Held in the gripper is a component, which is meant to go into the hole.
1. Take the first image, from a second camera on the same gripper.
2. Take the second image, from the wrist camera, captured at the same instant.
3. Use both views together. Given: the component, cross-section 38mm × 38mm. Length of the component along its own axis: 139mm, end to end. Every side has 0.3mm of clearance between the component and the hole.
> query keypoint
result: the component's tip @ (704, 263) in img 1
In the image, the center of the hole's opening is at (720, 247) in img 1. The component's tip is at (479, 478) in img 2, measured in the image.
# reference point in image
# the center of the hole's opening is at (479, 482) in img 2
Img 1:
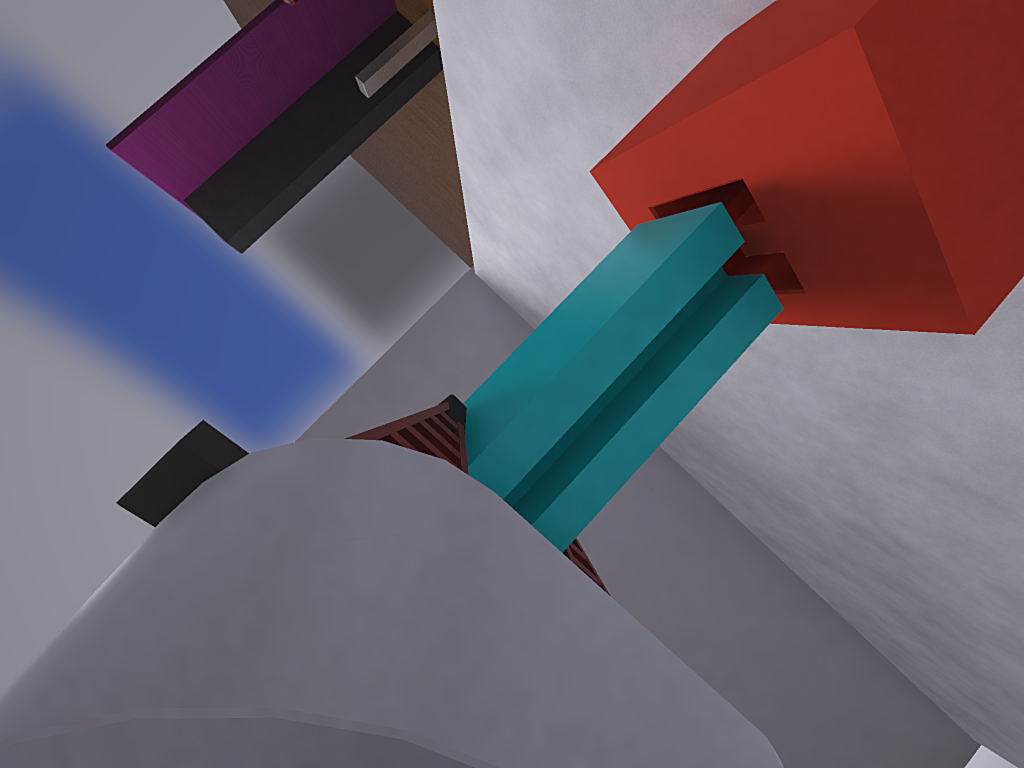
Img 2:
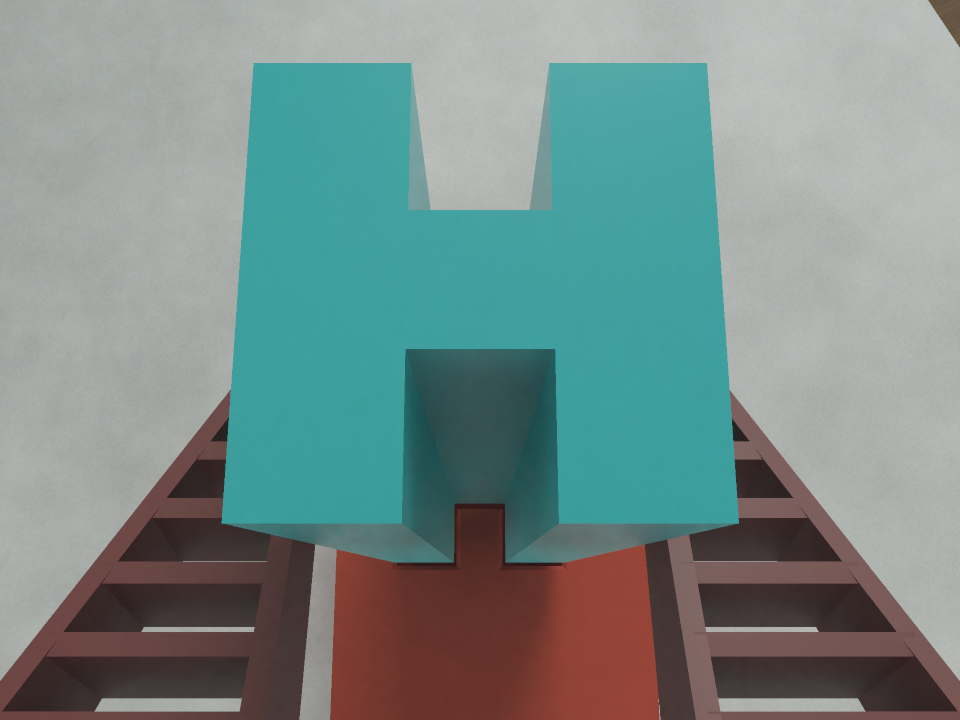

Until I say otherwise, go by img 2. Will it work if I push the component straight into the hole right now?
Yes. It's lined up and straight, so slide it straight in.
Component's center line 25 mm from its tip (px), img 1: (653, 318)
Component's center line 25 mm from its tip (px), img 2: (479, 464)
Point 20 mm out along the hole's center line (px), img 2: (479, 472)
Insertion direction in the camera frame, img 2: [0.00, 0.24, 0.97]
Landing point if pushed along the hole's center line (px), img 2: (479, 481)
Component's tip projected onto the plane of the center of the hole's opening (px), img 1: (720, 247)
